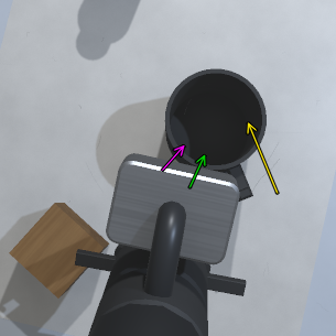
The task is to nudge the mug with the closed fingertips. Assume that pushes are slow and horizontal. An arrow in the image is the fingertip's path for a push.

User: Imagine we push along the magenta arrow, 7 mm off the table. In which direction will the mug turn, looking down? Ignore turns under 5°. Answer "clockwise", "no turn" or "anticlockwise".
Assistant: clockwise
